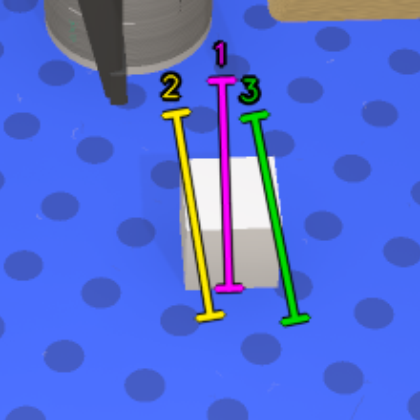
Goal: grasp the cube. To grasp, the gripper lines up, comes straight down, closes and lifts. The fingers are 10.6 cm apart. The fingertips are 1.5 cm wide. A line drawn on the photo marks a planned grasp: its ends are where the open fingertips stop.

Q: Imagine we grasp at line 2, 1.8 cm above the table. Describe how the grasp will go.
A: It's held firmly, and lifts cleanly.
